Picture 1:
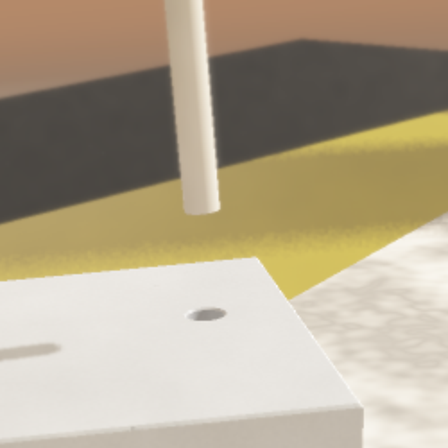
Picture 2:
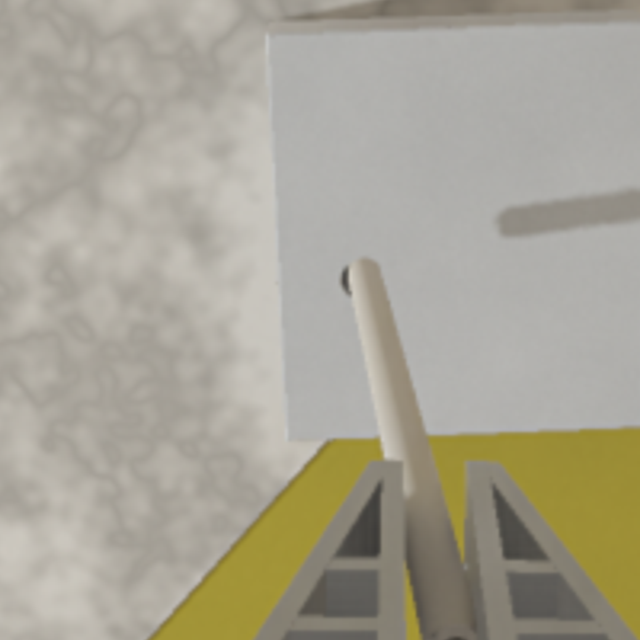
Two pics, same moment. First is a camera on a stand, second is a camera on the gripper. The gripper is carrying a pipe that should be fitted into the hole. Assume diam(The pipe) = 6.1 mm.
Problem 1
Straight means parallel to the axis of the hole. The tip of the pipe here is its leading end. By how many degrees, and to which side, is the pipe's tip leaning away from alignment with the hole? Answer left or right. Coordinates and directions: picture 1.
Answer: 3 degrees, right

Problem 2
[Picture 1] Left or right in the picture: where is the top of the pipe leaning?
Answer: Left

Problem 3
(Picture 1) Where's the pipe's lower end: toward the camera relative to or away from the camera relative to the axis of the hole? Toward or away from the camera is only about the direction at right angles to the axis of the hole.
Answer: Toward

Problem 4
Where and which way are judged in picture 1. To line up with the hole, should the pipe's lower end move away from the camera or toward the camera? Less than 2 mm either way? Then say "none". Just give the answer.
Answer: Away
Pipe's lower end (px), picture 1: (201, 209)
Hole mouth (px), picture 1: (205, 314)
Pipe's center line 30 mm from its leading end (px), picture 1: (186, 32)
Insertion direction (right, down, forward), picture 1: [0.08, 0.92, 0.39]
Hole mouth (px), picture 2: (359, 280)
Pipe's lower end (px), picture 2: (364, 273)
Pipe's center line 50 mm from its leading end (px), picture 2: (385, 361)
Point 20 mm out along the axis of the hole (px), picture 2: (361, 309)
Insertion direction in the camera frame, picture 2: [-0.03, -0.26, 0.97]
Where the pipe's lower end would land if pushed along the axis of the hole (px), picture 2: (362, 244)
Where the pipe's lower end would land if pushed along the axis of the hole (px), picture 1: (207, 326)
